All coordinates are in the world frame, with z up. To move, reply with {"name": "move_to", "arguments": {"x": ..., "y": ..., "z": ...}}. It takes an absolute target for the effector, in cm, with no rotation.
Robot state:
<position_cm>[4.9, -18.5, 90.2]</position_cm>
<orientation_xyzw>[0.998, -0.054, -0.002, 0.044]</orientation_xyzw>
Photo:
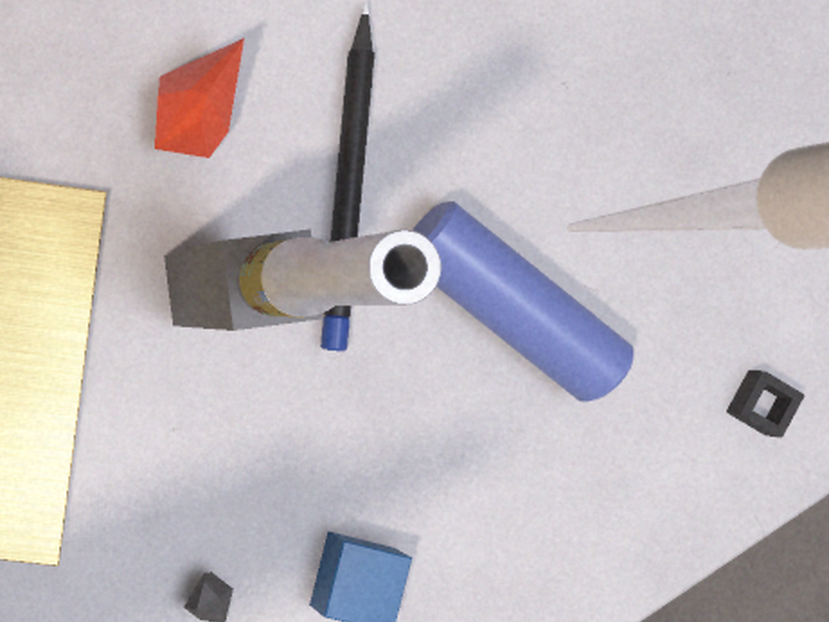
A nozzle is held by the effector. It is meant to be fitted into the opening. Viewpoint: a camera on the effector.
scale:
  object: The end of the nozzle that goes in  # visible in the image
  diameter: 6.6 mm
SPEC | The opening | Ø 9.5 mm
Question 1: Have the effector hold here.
{"name": "move_to", "arguments": {"x": 4.9, "y": -18.5, "z": 90.2}}
